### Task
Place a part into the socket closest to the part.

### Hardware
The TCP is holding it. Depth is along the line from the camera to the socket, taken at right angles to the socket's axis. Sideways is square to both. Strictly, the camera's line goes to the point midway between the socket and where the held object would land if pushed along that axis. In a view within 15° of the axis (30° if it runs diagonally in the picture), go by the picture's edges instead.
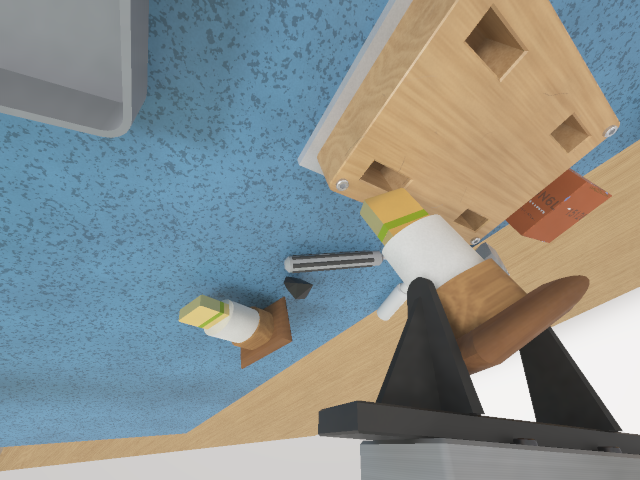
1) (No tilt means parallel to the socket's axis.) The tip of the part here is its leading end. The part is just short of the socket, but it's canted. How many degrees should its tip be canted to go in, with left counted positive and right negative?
-8°

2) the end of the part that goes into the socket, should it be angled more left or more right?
right

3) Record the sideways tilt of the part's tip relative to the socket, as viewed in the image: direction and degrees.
Left, 8°

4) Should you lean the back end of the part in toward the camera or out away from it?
toward

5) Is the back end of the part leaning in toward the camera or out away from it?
away

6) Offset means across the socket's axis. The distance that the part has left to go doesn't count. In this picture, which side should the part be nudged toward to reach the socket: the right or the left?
It should be nudged toward the right.

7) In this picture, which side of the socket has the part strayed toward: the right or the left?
It has strayed toward the left.

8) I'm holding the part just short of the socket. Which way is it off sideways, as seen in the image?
Left.

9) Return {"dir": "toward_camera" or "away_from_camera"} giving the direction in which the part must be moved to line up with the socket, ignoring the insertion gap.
{"dir": "toward_camera"}

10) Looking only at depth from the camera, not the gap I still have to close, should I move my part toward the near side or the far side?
Toward the near side.

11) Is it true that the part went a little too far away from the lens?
Yes

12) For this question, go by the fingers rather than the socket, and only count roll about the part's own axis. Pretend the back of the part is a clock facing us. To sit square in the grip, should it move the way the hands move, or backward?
It should move the way the hands move, 18°.

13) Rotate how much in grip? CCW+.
-18°

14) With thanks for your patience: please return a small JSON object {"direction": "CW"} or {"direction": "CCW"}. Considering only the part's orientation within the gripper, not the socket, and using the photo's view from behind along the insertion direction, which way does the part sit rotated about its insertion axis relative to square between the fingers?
{"direction": "CCW"}

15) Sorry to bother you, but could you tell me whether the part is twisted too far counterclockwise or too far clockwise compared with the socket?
Counterclockwise

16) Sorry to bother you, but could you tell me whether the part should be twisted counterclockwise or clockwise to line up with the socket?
Clockwise
